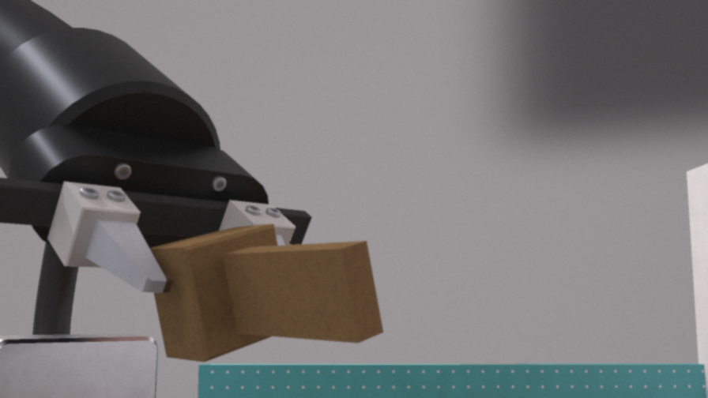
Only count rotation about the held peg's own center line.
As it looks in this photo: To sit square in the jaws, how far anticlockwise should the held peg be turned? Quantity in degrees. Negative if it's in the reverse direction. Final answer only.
-16

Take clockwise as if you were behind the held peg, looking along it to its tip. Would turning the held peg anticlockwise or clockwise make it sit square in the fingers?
Anticlockwise

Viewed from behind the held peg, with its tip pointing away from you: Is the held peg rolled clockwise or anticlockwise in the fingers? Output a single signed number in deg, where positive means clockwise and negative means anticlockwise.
16
